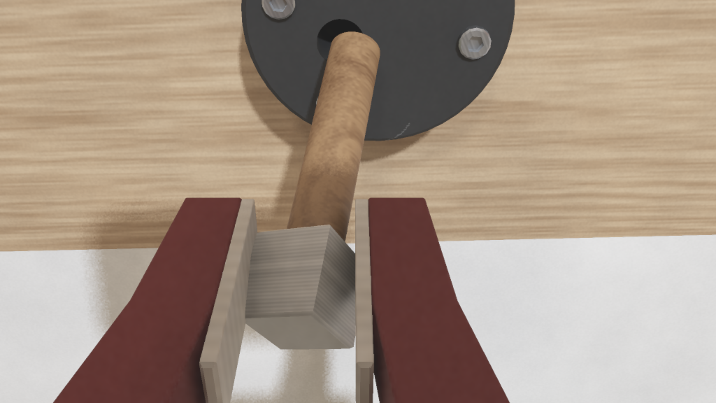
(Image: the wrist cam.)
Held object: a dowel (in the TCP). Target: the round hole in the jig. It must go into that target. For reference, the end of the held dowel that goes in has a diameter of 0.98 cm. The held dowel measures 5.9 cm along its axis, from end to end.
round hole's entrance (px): (340, 42)
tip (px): (355, 50)
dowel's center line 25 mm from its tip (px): (333, 153)
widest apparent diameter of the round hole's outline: 48 px
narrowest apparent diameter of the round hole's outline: 46 px
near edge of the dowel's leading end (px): (354, 31)
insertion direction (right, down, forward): [0.00, -0.53, 0.84]
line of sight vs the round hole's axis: 19 degrees
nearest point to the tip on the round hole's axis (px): (339, 60)
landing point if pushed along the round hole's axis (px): (355, 32)

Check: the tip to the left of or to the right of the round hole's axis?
right

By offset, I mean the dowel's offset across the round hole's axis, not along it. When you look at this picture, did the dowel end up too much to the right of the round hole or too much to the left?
right

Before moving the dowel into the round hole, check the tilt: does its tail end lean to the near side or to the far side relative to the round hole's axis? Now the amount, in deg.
26 degrees to the far side

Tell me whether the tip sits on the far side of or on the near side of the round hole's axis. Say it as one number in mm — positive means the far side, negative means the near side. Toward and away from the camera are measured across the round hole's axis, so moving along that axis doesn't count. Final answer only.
-2

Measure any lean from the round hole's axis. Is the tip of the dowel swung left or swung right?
It's swung right.
